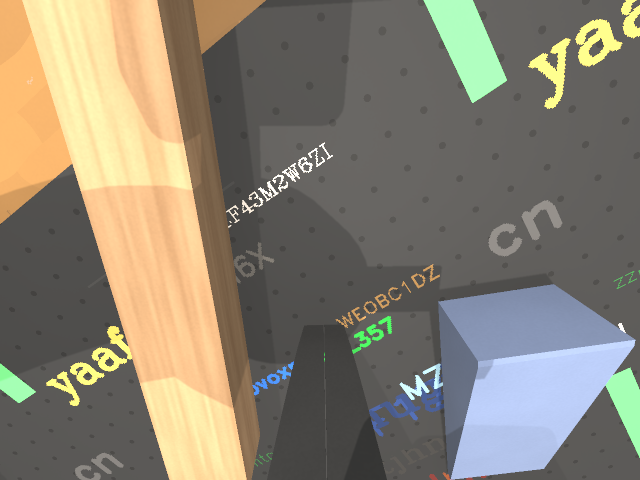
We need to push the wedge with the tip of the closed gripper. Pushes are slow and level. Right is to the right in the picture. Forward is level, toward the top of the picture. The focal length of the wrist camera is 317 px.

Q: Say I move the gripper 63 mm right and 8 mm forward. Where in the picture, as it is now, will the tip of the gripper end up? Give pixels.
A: (512, 309)

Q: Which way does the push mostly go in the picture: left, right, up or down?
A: right

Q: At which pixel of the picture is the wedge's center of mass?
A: (509, 387)

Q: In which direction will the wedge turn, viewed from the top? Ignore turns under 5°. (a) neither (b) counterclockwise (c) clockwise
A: c

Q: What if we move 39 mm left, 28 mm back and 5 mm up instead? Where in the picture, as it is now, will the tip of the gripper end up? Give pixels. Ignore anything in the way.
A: (215, 404)
